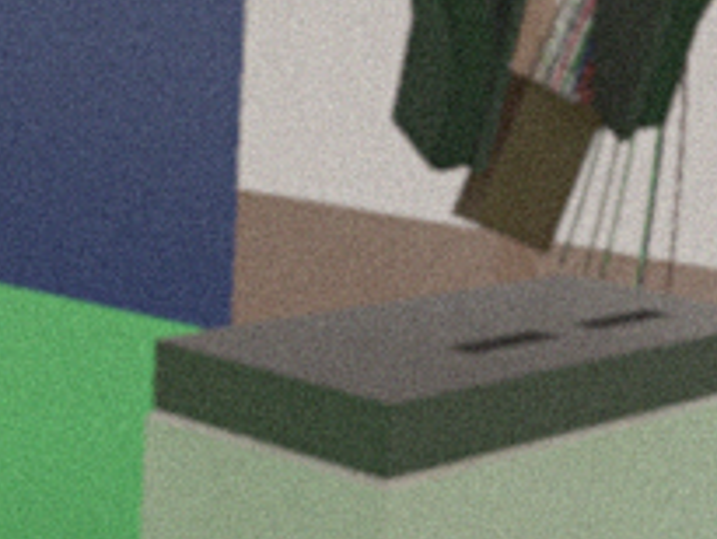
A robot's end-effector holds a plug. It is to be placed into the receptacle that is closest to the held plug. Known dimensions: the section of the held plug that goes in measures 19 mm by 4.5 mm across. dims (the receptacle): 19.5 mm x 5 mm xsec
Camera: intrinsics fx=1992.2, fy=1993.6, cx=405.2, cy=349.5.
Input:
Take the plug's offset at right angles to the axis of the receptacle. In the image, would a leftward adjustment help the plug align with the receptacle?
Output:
No

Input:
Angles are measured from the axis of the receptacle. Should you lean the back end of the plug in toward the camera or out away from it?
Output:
toward

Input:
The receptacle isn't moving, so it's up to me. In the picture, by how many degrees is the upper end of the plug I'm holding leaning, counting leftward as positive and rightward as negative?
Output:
-17°
